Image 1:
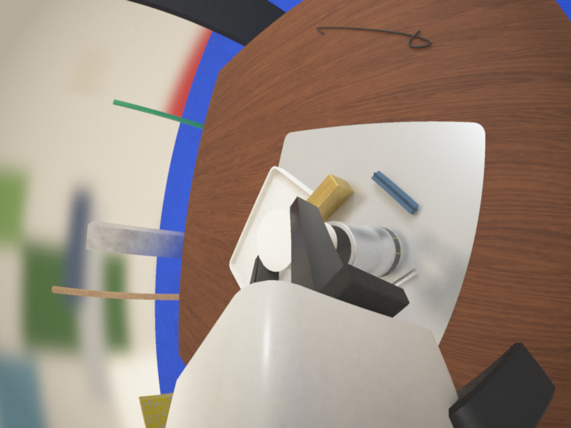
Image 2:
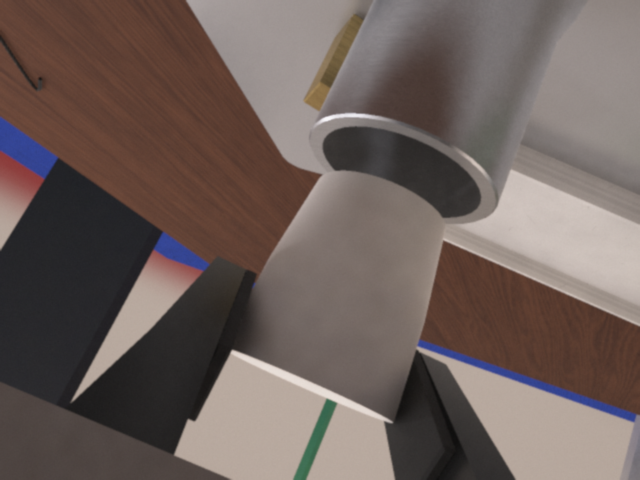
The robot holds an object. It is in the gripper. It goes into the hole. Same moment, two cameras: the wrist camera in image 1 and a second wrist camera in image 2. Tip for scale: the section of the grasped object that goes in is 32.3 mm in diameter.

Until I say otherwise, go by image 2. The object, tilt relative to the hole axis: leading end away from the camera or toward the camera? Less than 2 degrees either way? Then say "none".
none
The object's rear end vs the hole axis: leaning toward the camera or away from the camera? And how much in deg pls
1 degree toward
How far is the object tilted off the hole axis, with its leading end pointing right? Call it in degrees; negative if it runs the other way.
0
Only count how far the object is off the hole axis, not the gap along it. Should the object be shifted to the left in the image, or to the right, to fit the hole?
It should be shifted to the right.
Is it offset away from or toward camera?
Away
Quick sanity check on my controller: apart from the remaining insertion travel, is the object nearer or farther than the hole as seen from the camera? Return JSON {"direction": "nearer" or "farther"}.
{"direction": "farther"}
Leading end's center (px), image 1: (320, 243)
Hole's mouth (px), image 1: (330, 250)
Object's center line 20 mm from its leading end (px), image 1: (298, 241)
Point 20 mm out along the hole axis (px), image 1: (310, 249)
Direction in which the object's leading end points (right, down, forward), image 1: [0.75, 0.11, 0.66]
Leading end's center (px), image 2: (380, 208)
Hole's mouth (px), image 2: (398, 176)
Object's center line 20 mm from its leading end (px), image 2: (343, 296)
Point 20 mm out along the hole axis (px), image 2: (359, 267)
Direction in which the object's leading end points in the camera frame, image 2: [0.39, -0.88, 0.28]
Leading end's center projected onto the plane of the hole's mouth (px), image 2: (389, 186)
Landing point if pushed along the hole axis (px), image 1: (324, 243)
